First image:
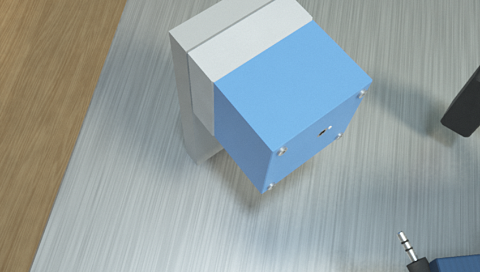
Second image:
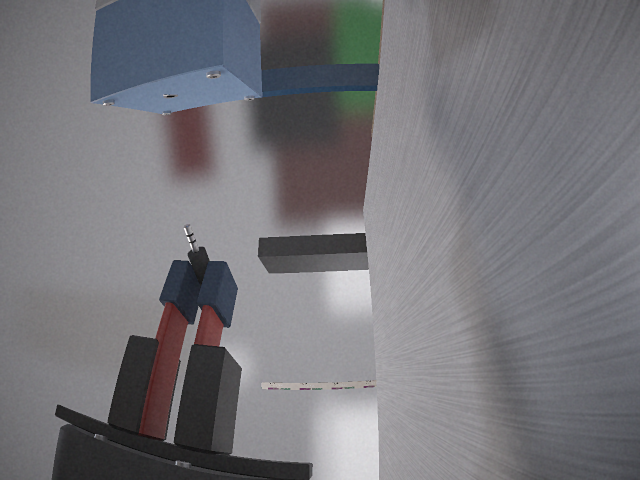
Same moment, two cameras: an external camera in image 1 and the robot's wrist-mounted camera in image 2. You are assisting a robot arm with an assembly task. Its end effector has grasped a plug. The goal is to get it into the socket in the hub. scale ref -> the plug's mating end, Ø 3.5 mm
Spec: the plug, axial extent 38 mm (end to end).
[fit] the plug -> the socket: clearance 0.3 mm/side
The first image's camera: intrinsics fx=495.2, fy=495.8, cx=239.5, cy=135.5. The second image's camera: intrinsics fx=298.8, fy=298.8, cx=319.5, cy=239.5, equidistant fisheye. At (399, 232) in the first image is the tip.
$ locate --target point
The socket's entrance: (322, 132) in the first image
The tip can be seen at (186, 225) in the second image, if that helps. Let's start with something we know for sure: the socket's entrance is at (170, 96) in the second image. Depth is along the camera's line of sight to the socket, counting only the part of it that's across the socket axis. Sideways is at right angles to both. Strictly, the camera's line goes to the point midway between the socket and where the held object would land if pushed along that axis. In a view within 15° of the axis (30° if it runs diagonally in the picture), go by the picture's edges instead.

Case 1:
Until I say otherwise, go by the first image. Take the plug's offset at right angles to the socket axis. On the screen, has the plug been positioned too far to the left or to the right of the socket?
It has been positioned too far to the left.

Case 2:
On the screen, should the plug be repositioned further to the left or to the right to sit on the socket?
It should be repositioned further to the right.

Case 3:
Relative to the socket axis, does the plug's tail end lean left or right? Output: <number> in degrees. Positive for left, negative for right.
13

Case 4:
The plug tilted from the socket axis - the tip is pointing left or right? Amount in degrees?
Right, 13 degrees

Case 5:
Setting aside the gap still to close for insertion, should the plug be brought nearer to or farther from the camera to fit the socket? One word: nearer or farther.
farther

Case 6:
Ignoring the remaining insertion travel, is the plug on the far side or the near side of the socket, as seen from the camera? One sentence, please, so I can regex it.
It is on the near side.
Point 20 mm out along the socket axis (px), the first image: (350, 163)
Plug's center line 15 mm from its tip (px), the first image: (416, 263)
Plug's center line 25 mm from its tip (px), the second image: (203, 270)
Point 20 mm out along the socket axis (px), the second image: (173, 141)
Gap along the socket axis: 57.5 mm
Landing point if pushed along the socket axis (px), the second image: (174, 98)
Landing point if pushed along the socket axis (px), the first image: (314, 137)
